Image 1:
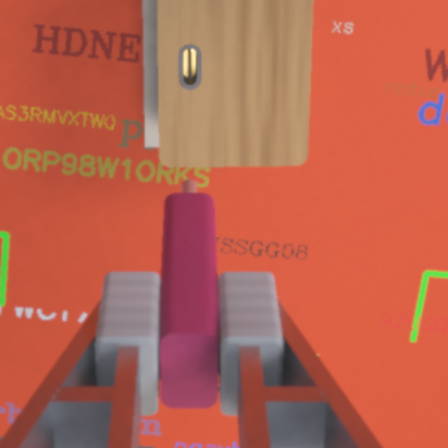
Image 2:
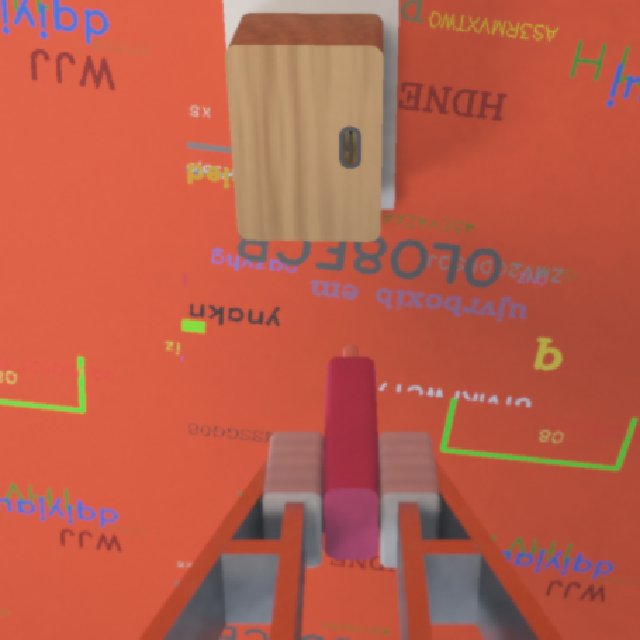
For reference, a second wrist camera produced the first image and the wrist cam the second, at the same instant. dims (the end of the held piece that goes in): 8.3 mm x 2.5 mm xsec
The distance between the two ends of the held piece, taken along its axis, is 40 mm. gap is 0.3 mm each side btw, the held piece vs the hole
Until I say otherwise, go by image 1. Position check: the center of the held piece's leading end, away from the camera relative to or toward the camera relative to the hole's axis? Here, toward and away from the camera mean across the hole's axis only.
Toward
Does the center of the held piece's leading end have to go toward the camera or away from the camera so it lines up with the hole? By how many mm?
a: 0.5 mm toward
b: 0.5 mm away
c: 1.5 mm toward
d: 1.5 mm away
d
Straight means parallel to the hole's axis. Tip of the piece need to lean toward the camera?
No
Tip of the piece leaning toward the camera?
Yes
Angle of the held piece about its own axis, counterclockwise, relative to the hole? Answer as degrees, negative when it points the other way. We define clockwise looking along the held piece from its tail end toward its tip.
0
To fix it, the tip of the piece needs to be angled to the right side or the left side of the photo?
It needs to be angled to the left side.
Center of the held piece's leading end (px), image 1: (189, 202)
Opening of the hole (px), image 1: (190, 67)
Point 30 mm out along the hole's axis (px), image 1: (194, 105)
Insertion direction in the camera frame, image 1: [-0.03, -0.28, 0.96]
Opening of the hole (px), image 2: (350, 147)
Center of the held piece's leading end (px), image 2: (351, 365)
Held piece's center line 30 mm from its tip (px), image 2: (351, 477)
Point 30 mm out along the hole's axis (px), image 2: (345, 206)
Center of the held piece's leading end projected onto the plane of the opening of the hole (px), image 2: (362, 152)
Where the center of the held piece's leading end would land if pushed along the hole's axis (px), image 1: (177, 62)
